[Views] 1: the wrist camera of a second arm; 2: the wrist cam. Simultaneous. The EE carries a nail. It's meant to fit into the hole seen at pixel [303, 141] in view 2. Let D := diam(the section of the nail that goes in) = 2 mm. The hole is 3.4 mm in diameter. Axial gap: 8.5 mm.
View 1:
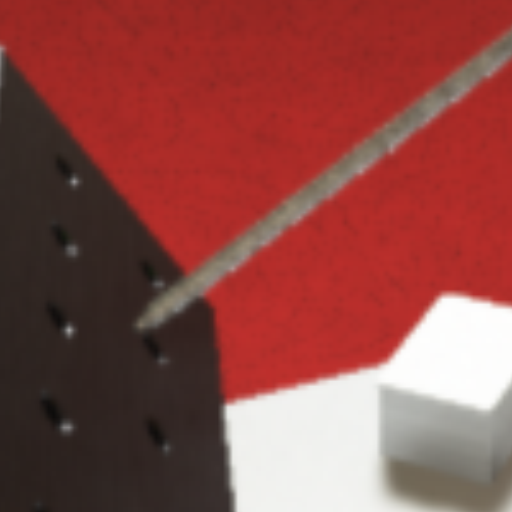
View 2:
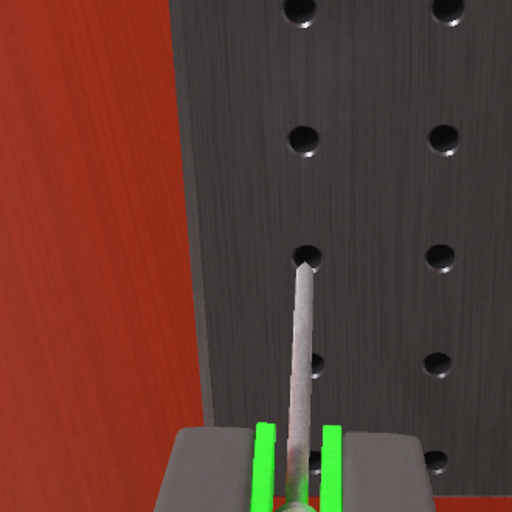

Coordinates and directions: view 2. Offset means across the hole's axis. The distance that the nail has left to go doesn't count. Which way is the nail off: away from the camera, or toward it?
away
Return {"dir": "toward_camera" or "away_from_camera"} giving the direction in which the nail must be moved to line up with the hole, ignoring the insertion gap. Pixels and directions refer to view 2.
{"dir": "toward_camera"}
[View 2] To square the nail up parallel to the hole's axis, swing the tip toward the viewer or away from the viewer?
toward
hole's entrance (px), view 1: [59, 317]
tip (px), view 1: [132, 331]
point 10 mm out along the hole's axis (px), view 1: [143, 261]
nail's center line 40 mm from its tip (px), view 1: [488, 61]
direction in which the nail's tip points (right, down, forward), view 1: [-0.80, 0.60, -0.01]
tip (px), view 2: [305, 263]
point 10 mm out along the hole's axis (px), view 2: [300, 187]
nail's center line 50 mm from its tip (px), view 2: [297, 474]
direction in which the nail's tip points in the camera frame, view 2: [0.01, -0.47, 0.88]
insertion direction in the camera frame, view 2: [0.03, -0.64, 0.77]
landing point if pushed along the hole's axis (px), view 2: [307, 222]
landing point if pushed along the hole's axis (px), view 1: [56, 381]
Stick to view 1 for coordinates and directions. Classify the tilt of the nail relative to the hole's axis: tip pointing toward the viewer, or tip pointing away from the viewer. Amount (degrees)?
toward, 11 deg
